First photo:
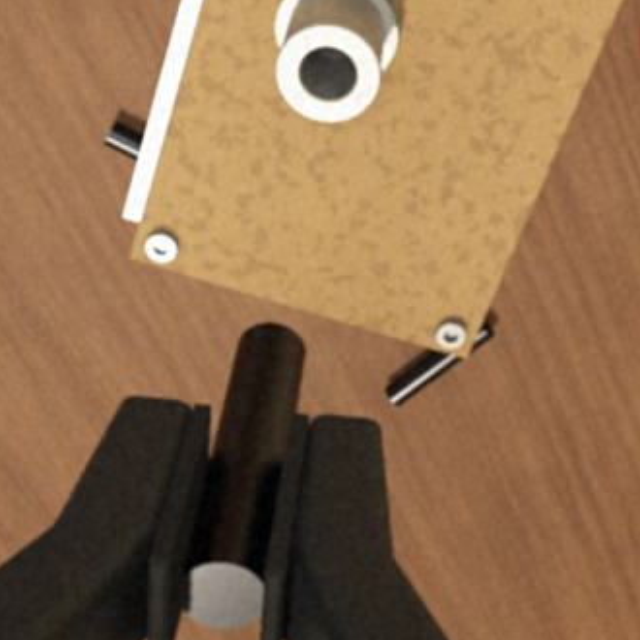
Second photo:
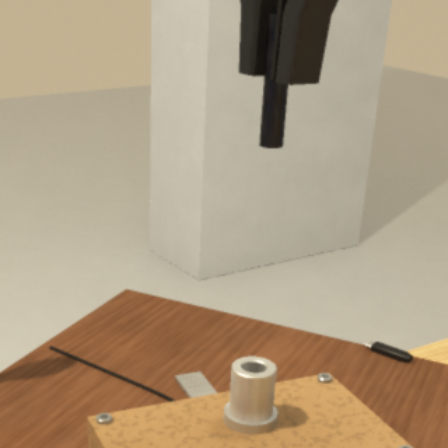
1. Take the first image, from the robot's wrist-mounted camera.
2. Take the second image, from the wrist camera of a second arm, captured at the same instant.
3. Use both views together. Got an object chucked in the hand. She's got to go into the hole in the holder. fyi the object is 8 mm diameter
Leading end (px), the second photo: (271, 145)
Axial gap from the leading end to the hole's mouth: 84 mm
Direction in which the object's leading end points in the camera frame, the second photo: [-0.02, 0.86, 0.50]
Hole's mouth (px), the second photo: (254, 366)
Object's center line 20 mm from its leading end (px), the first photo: (250, 457)
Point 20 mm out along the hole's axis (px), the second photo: (257, 319)
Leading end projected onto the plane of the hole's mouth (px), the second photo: (253, 366)
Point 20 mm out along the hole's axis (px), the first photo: (318, 123)
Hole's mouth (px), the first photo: (328, 74)
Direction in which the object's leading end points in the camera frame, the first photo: [-0.03, -0.51, 0.86]
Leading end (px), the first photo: (271, 351)
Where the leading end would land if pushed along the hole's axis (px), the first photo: (327, 75)
